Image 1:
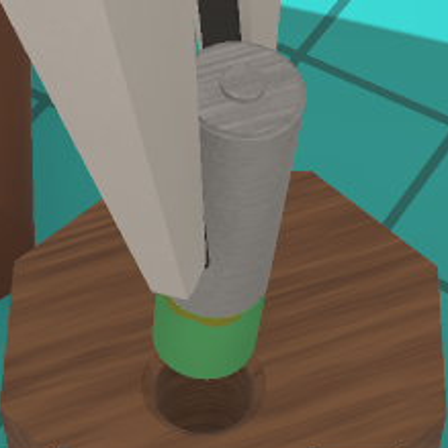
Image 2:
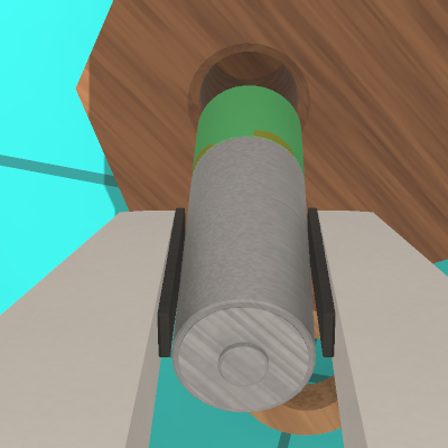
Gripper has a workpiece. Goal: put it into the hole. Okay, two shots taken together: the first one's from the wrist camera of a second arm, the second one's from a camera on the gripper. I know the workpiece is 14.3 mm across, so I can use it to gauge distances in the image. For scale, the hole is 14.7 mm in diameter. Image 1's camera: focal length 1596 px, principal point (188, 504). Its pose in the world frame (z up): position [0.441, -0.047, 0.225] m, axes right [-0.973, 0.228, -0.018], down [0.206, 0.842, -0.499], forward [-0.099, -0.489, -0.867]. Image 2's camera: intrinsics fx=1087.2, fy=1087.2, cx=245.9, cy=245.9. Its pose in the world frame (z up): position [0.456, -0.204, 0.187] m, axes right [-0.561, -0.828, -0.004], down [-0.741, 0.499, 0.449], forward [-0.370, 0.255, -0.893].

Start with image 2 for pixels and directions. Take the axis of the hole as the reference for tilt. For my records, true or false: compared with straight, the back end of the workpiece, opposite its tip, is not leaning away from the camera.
False
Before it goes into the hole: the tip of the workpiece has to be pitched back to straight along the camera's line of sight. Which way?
Away from the lens
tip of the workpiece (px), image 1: (203, 336)
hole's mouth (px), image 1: (203, 384)
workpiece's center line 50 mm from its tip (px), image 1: (242, 87)
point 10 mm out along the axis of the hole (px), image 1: (202, 343)
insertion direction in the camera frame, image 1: [0.02, 0.50, 0.87]
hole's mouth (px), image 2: (248, 103)
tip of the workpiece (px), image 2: (249, 132)
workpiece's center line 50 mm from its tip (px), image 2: (243, 360)
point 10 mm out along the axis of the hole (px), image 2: (248, 127)
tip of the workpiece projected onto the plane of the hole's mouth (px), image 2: (249, 104)
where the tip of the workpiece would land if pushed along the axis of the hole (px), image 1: (204, 383)
